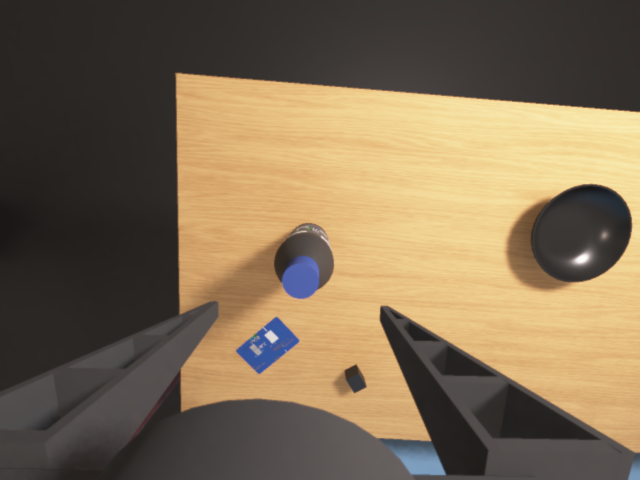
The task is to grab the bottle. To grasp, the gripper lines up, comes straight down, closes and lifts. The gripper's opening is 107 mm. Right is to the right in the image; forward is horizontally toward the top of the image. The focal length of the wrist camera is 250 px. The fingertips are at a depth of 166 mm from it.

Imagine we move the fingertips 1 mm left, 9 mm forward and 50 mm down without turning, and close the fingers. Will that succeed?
Yes

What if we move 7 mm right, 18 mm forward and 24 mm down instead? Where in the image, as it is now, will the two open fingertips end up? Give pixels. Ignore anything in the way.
(238, 272) and (381, 276)

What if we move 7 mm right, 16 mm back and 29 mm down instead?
(242, 311) and (378, 315)

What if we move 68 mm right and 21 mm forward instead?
(322, 278) and (485, 282)

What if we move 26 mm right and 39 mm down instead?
(269, 287) and (399, 291)
